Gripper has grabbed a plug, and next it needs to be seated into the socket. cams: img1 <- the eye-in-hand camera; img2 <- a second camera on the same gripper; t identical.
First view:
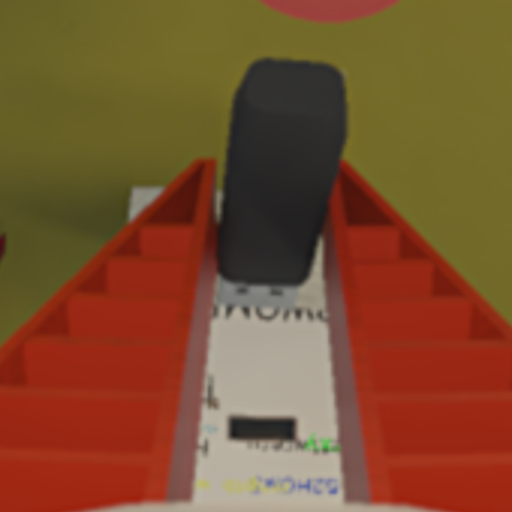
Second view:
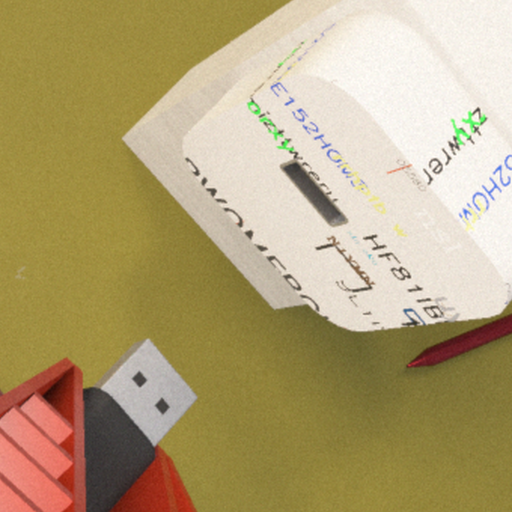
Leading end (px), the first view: [256, 295]
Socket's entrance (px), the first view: [262, 429]
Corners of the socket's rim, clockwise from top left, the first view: [229, 417], [295, 419], [295, 440], [228, 439]
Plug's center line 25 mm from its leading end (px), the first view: [271, 213]
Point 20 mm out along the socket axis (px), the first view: [266, 367]
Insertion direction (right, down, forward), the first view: [-0.07, 0.73, 0.68]
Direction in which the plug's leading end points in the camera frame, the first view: [-0.13, 0.59, 0.80]
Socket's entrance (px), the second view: [314, 193]
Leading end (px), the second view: [166, 369]
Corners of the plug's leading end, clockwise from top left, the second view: [134, 342], [148, 337], [199, 397], [183, 401]
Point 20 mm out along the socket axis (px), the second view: [233, 281]
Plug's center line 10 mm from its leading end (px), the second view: [125, 414]
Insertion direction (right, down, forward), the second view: [0.66, -0.71, 0.27]
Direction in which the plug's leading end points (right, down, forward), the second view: [0.62, -0.65, 0.45]
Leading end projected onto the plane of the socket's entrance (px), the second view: [315, 206]
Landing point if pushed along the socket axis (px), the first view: [250, 418]
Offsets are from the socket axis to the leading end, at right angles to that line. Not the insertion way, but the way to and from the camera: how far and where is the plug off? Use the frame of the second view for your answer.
2.7 mm too far from the camera
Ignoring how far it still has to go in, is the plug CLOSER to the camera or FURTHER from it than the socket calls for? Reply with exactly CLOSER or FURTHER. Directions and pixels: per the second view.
FURTHER
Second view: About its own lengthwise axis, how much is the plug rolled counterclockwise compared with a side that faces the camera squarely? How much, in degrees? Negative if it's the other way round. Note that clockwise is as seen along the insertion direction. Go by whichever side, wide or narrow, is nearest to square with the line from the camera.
-15
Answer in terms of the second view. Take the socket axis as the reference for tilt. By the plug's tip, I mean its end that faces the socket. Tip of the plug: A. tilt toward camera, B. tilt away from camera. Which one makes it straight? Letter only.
A
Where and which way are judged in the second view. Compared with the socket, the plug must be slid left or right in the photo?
Left
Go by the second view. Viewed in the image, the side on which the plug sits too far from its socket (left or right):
Right
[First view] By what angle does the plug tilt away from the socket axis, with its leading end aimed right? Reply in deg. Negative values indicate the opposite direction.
-4
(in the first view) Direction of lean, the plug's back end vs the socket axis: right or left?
Right
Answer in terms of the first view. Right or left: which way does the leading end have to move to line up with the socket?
Right
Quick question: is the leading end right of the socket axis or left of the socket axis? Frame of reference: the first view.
Left
